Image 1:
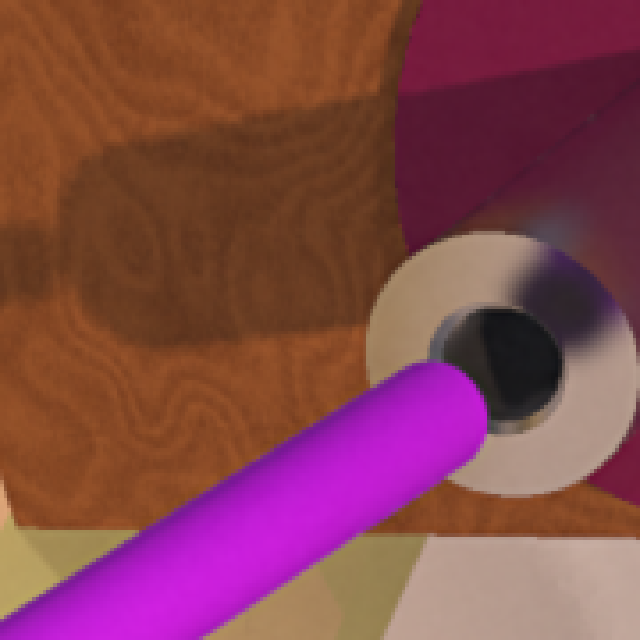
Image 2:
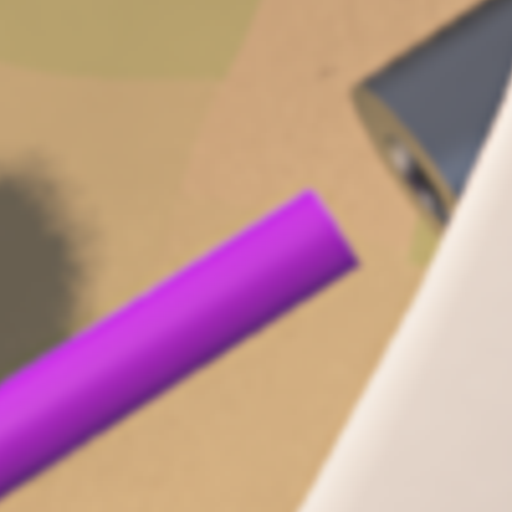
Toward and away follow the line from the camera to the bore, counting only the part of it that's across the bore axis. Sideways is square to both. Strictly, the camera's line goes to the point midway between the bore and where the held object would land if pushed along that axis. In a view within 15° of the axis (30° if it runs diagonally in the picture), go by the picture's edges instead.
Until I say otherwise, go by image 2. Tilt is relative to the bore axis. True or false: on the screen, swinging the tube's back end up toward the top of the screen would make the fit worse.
True
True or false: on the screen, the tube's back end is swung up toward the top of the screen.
True
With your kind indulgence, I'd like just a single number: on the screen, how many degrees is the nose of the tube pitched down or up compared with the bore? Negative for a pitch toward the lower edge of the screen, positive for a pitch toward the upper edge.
-2°
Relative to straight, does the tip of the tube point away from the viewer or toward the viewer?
toward
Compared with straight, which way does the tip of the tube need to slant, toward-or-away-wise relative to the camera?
Away from the camera
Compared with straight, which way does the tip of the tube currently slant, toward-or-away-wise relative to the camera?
Toward the camera
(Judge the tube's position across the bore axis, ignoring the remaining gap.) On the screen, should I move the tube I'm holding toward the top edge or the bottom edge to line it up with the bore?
bottom
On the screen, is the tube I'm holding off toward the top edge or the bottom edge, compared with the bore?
top
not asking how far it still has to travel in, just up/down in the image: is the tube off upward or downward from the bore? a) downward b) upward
b
